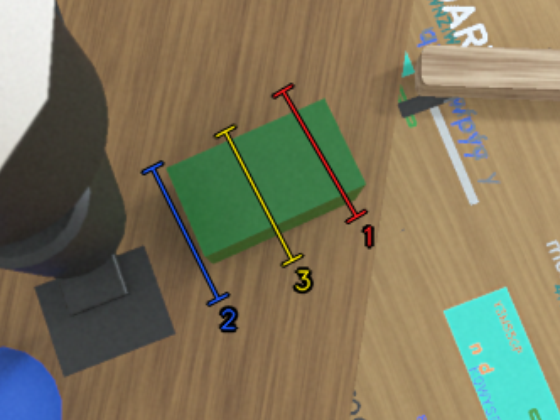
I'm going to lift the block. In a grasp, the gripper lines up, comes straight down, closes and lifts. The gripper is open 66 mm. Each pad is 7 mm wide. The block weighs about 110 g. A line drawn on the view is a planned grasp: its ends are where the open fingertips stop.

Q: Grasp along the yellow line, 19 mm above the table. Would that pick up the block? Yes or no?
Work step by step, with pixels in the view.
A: Open fingertips: (225, 131) and (292, 260)
Way in: clear.
The fingers overlap it by 22 mm from their tips.
Width at the pads: 40 mm
Once gripped, the pads press on it head-on.
Weight: about 110 g
Center of mass: (266, 185), 5 mm horizontally from the middle of where it's gripped
The pads can hold that.
Answer: Yes
